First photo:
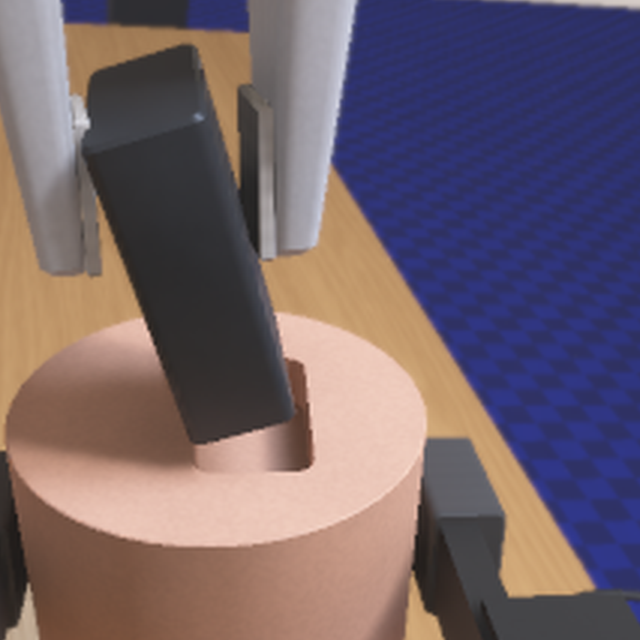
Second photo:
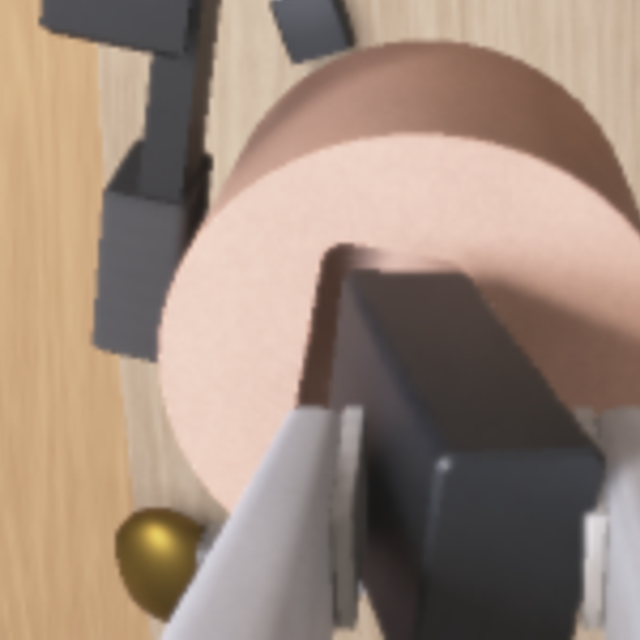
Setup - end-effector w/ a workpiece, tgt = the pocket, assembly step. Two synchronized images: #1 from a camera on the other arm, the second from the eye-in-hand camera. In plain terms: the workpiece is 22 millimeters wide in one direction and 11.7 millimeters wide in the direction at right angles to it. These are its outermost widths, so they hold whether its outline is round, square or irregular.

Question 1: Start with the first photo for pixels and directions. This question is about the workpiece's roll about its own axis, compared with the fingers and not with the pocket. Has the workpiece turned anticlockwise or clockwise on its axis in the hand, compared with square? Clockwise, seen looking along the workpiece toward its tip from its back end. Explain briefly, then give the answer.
Across its tip, its midline runs from x=191, y=392 to x=282, y=367
Square in the fingers, that would run from x=192, y=395 to x=281, y=364
So it's rolled about 7° clockwise
=> Clockwise
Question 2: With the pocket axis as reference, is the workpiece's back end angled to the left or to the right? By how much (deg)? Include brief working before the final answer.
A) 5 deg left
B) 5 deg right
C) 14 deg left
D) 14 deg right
Tip at x=236, y=379
30 mm back along its center line: x=155, y=133
If it were straight, that would be at x=231, y=119
The difference has a component of 76.0 px to the left
At about 10.27 px/mm, that's 76.0 / 10.27 = 7.4 mm
Its back end leans asin(7.4 / 30) = 14° that way, so its tip points to the right
=> C
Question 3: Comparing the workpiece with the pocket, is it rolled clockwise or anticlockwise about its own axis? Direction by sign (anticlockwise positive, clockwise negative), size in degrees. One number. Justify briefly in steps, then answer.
Across its tip, its midline runs from x=191, y=392 to x=282, y=367
Matched to the pocket, that would run from x=191, y=390 to x=282, y=369
So it's rolled about 4° anticlockwise
=> 4
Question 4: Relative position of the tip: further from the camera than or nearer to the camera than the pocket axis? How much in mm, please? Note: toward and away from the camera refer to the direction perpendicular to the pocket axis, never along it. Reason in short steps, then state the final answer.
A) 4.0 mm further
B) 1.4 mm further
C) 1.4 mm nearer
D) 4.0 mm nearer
The first photo: tip at x=236, y=379, pocket at x=252, y=411
The second photo: tip at x=395, y=378, pocket at x=376, y=364
Let g be the gap along the axis, d the offset away from the first photo's camera, and s the offset to the right in the first photo
s ≈ -1.7 mm
In the first photo it looks 3.6 mm out along the axis: 0.83 g + 0.56 d = 3.6
In the second photo it looks 1.1 mm out along the axis: 0.43 g + 0.9 d - 0.06 s = 1.1
Solving: g = 5.3 mm, d = -1.4 mm
=> C
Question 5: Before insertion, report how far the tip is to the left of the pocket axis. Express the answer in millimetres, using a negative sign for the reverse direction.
1.7
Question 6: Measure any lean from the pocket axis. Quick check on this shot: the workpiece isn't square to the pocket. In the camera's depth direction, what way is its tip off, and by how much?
Away from the camera, 2°
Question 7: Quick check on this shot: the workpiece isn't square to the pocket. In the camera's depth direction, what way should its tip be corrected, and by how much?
Toward the camera, 2°
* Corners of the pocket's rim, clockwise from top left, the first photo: x=197, y=359, x=303, y=357, x=316, y=471, x=191, y=473
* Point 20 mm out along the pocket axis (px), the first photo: x=250, y=255
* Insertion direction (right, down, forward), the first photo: [0.02, 0.81, 0.59]
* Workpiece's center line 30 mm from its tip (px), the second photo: x=488, y=554
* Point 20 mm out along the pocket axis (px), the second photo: x=364, y=467
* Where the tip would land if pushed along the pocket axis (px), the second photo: x=397, y=354
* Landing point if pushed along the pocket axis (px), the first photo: x=237, y=418
